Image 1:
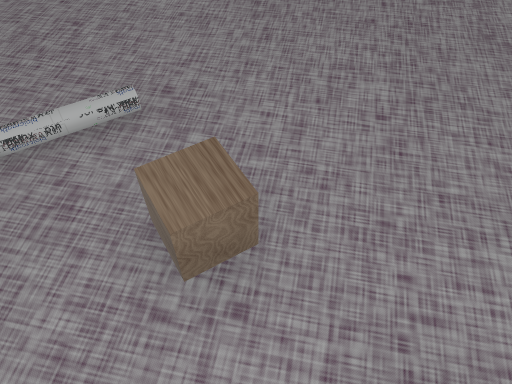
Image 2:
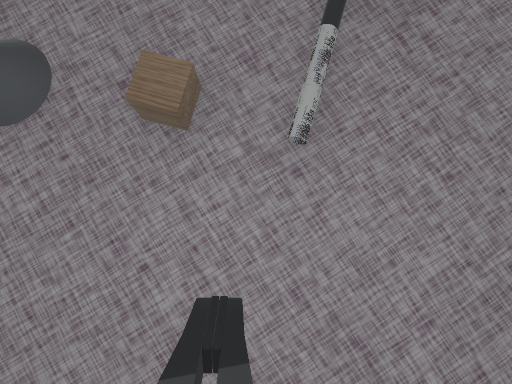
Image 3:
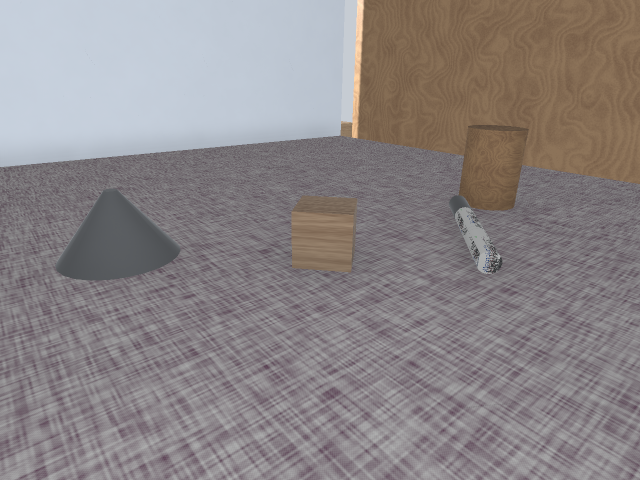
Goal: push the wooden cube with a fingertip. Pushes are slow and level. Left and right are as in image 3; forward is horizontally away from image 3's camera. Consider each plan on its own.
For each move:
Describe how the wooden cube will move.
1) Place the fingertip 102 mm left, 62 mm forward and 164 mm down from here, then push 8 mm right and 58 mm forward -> It slides, and turns clockwise by about 15° (seen from above).
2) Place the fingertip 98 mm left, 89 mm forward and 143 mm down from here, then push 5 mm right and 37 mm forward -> It slides, and turns clockwise by about 25° (seen from above).
